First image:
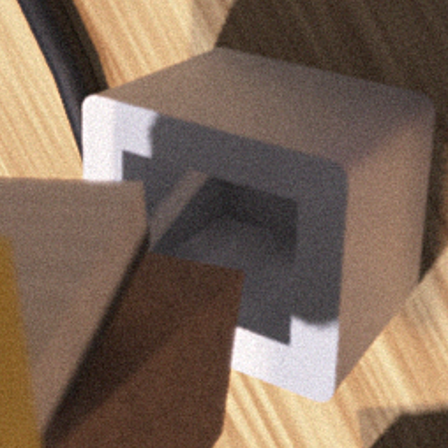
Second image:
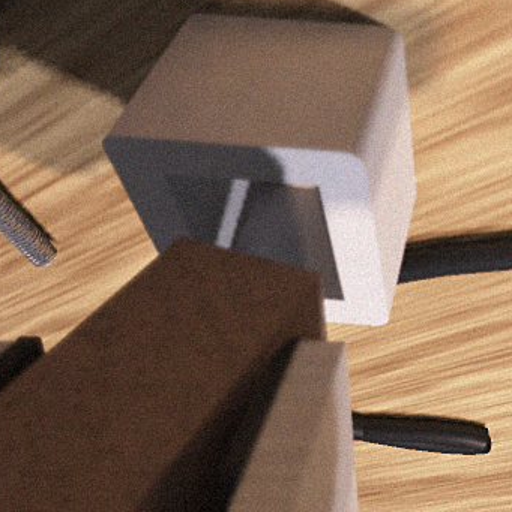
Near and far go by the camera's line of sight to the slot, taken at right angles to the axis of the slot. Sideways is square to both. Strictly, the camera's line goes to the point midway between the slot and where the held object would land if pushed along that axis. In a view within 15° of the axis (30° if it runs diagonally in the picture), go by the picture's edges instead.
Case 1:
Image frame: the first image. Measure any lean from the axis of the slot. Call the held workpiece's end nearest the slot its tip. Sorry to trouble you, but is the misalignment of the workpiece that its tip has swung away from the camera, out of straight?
Yes
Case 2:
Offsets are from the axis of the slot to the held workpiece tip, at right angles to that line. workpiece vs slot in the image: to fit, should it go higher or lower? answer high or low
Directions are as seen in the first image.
high
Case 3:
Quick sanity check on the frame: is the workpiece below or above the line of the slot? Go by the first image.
Below
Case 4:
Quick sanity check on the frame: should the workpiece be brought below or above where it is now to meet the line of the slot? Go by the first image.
Above
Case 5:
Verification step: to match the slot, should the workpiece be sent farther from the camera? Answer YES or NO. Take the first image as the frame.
NO
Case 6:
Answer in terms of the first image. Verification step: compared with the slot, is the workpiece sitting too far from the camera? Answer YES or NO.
YES
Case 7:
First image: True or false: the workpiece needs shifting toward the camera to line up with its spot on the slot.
True
